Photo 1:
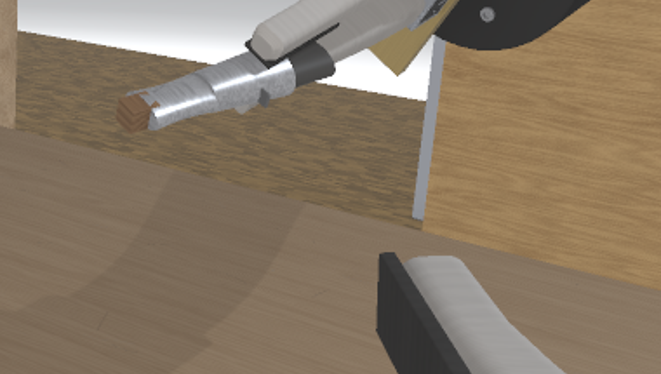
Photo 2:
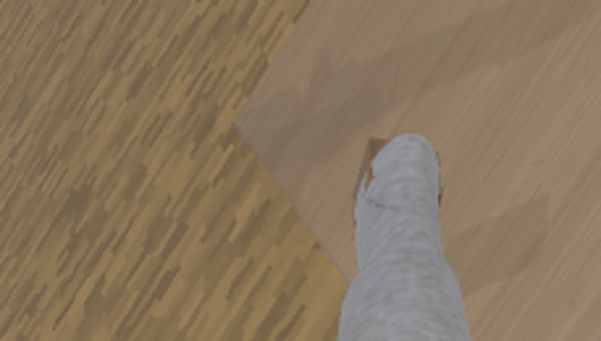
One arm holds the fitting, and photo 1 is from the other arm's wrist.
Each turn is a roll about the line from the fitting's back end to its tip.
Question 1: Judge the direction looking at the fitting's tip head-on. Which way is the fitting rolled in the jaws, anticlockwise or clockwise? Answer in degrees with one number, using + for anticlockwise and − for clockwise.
16
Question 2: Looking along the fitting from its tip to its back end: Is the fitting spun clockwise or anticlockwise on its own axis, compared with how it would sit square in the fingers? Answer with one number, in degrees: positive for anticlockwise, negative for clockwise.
16
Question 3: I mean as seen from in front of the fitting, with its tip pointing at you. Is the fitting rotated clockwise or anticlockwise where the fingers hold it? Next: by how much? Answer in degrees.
Anticlockwise, 16°
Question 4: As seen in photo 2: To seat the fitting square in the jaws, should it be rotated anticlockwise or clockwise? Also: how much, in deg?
Anticlockwise, 16°
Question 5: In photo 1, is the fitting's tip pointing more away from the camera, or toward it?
Toward
